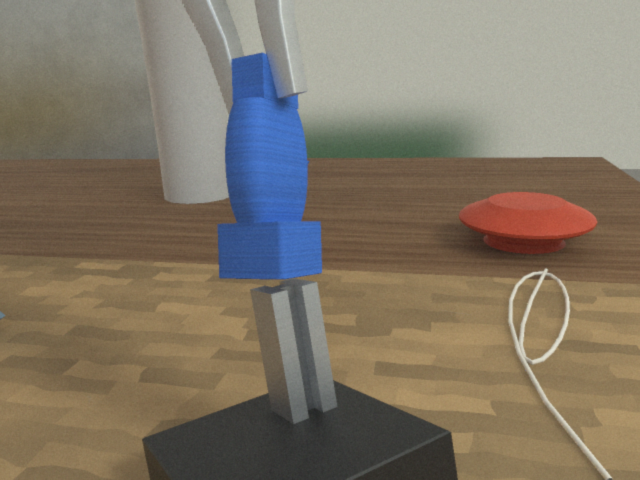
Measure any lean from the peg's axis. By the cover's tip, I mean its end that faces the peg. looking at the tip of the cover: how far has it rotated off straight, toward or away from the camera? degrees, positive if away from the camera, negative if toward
-5°

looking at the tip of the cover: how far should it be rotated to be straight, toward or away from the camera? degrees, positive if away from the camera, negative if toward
+5°

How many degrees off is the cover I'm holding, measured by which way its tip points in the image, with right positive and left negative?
-8°

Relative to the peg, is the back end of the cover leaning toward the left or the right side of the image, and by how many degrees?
Toward the right side, 8 degrees

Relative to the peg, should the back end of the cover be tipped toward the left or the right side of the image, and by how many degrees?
Toward the left side, 8 degrees

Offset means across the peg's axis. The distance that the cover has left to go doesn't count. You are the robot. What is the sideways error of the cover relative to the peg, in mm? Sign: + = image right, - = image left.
-3.2 mm

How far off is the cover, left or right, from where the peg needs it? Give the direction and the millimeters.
3.2 mm left

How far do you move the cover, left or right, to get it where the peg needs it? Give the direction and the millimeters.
3.2 mm right
